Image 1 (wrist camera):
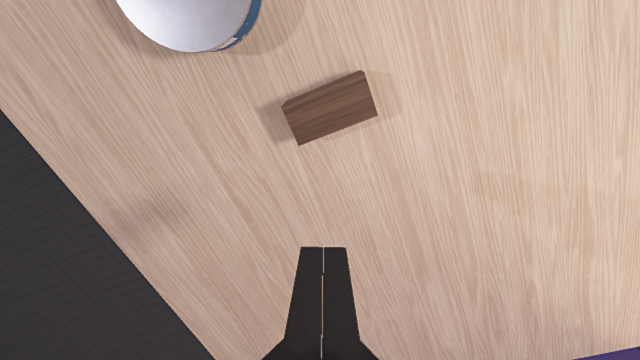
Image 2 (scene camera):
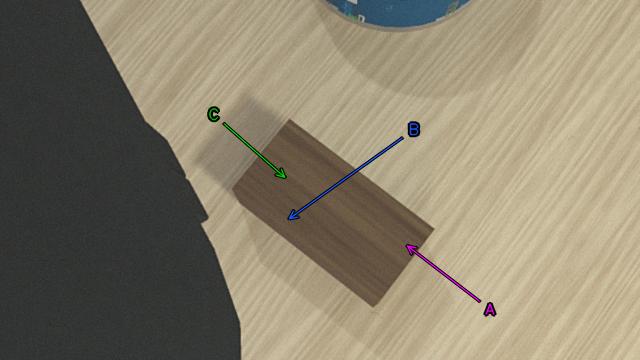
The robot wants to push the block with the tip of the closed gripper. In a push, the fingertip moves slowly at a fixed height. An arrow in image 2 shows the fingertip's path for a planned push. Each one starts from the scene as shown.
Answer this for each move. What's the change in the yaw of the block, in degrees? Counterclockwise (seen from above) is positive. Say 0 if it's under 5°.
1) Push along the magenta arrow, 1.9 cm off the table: 0
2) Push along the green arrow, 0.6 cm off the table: 0
